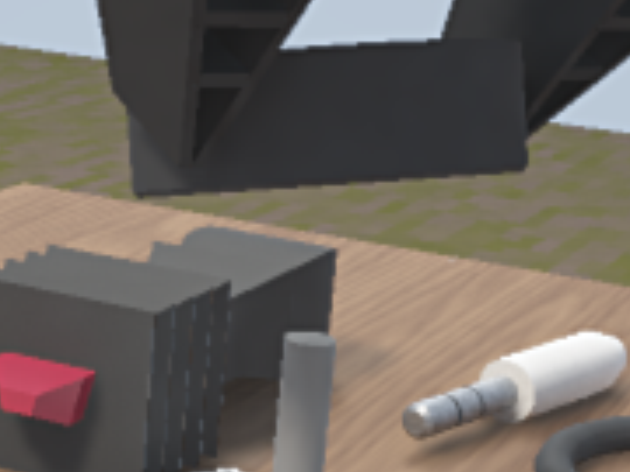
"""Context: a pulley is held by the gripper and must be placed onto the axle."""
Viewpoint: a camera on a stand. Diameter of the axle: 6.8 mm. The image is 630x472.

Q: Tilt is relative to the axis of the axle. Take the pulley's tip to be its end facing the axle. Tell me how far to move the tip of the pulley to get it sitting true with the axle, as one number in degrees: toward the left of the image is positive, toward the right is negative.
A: 9°
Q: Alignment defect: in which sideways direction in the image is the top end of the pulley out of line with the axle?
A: Left
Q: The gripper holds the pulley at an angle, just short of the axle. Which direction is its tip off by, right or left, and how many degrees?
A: Right, 9 degrees
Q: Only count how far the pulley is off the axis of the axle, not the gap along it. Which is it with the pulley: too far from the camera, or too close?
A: Too close to the camera, 8.6 mm.
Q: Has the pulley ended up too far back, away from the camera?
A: No
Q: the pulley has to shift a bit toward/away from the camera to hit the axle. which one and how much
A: away, 8.6 mm
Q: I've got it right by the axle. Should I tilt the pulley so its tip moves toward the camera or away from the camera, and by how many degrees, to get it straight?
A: Tip away from the camera, 11°
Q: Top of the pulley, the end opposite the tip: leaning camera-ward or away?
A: Away
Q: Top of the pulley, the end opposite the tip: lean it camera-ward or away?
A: Camera-ward
